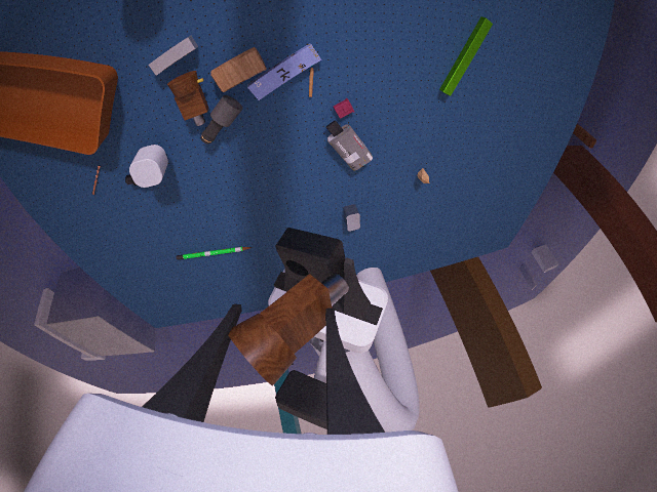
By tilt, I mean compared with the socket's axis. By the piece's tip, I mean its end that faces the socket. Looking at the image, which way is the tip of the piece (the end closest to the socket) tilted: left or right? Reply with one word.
right
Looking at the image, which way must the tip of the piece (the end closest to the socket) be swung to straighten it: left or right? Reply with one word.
left
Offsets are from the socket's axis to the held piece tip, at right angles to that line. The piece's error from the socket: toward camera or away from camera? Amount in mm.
Toward camera, 16.4 mm.
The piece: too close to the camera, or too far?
Too close
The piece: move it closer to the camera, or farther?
Farther
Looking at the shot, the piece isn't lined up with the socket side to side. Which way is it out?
Right
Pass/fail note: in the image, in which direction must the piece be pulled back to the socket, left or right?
Left
